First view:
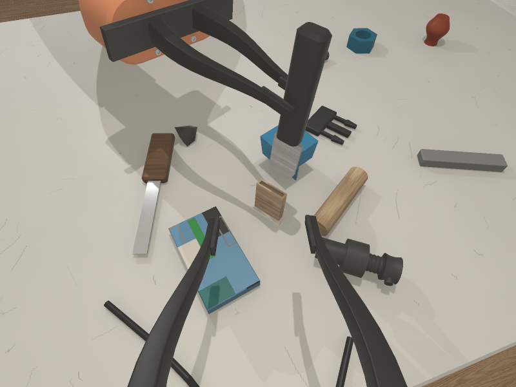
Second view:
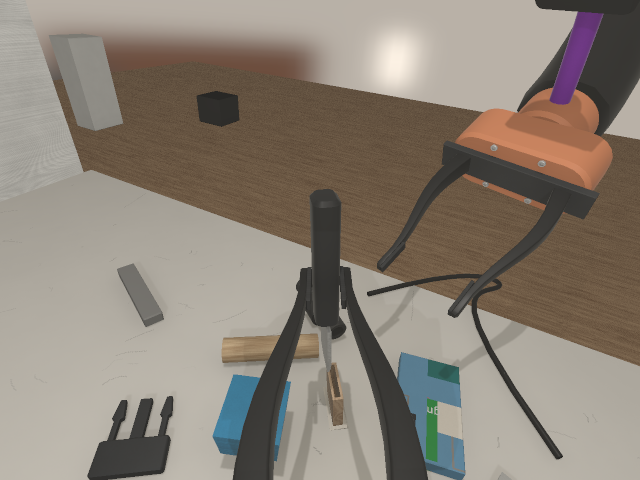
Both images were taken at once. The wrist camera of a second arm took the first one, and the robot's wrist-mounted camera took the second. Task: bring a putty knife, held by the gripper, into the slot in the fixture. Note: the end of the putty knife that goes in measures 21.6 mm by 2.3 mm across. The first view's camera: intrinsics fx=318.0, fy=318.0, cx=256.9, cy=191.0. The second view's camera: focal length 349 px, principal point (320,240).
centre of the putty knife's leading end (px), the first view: (280,174)
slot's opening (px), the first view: (271,188)
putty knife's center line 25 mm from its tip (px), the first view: (285,152)
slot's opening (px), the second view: (334,380)
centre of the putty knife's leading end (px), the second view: (326,362)
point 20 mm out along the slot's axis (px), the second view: (334,361)
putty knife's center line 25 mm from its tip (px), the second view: (325,333)
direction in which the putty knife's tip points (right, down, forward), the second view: [0.01, 0.85, 0.53]
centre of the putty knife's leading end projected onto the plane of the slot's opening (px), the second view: (326,376)
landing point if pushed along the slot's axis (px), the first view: (278,187)

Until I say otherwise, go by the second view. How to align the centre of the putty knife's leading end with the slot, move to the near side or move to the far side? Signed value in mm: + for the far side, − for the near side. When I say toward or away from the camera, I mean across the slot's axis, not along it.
-2.5

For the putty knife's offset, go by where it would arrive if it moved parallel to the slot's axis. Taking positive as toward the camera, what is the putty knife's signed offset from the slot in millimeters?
-2.5 mm

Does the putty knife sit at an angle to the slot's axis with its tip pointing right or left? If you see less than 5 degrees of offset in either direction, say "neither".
neither

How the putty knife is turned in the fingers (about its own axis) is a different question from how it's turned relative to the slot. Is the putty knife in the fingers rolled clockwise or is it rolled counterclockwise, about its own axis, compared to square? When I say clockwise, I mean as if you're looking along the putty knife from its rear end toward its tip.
counterclockwise

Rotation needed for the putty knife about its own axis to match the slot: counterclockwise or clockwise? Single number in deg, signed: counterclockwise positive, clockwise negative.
-2

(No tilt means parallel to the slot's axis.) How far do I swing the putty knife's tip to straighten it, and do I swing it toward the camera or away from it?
3°, away from the camera

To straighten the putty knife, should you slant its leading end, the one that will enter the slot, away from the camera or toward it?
away
